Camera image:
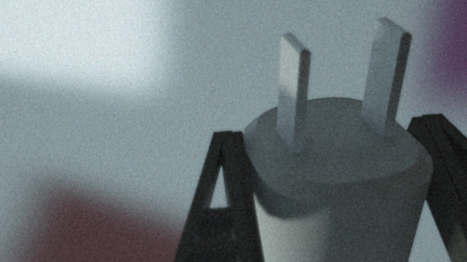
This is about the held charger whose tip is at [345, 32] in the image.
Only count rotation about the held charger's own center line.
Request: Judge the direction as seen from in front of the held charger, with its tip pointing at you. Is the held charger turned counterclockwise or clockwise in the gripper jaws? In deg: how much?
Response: counterclockwise, 9 degrees
